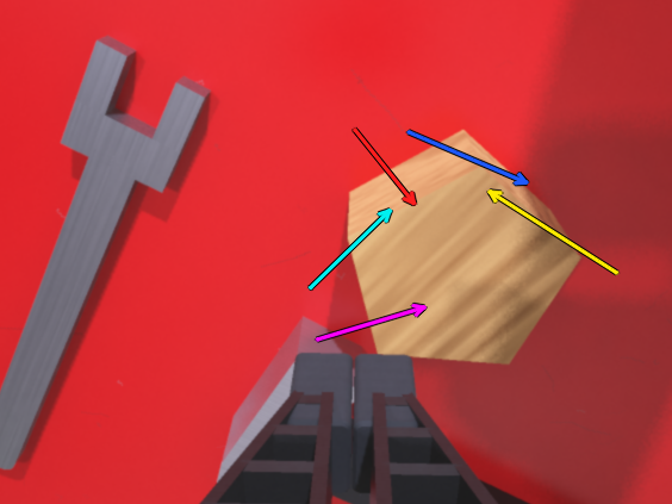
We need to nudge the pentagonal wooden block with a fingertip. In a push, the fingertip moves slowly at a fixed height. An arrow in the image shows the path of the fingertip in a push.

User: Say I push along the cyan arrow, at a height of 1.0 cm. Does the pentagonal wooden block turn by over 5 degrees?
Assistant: Yes
